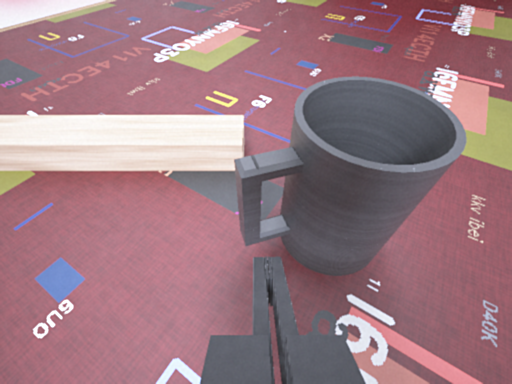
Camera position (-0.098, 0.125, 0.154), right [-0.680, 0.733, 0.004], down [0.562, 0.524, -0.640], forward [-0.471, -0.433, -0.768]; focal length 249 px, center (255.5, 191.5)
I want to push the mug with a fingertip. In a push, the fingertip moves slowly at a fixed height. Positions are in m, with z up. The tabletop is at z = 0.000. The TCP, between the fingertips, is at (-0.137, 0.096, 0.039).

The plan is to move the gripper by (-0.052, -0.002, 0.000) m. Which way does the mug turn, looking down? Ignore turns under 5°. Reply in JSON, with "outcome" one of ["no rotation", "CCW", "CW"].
{"outcome": "no rotation"}

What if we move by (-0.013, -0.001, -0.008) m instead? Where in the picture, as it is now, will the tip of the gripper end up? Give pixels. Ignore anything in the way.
(281, 256)

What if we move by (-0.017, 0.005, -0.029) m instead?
(290, 272)

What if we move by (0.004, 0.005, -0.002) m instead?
(269, 282)

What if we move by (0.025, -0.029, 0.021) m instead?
(177, 244)
